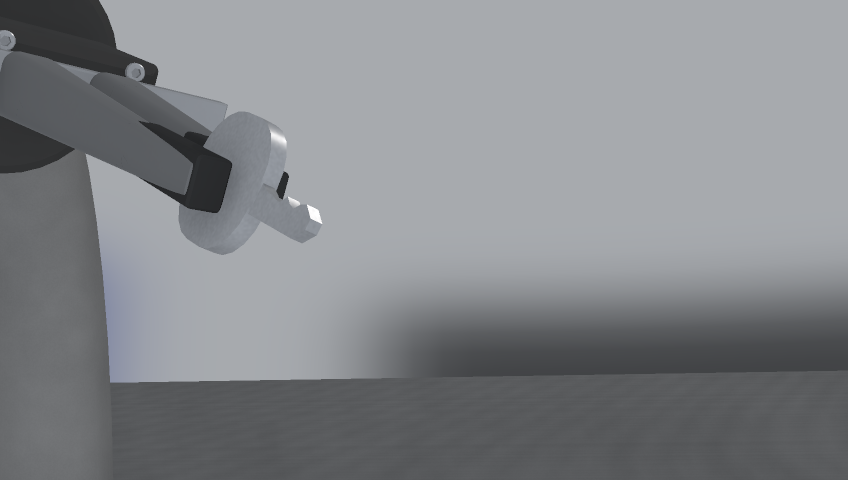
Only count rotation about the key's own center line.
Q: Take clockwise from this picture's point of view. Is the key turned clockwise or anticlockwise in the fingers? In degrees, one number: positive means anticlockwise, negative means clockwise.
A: -12

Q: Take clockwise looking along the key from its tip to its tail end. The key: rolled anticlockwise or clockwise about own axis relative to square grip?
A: clockwise

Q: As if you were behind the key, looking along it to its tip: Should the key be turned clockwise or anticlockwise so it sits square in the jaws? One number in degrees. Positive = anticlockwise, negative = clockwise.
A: -12

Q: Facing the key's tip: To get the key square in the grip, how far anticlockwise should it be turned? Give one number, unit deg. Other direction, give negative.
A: 12
